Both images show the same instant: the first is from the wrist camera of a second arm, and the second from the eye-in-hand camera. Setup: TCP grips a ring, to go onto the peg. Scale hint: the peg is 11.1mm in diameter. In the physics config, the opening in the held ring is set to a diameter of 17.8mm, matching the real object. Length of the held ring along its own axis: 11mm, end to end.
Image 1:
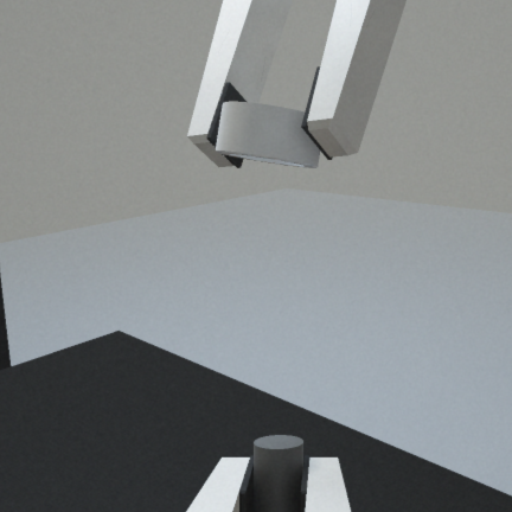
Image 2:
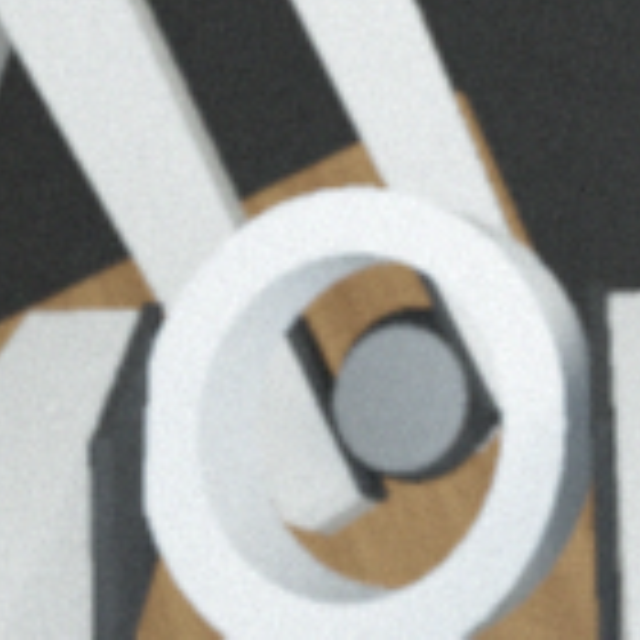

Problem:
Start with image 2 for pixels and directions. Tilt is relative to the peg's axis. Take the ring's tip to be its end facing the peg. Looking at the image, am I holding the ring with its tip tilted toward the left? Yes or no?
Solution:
No
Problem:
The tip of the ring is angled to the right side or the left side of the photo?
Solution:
It is angled to the right side.
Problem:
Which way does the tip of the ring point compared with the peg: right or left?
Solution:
Right
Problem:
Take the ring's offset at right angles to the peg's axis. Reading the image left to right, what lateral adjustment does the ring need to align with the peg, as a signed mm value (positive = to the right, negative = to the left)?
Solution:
-4.3 mm
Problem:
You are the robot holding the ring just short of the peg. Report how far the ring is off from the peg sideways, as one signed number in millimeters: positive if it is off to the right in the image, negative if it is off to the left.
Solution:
+4.3 mm
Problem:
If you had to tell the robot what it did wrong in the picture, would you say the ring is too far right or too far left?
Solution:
I'd say it's too far right.
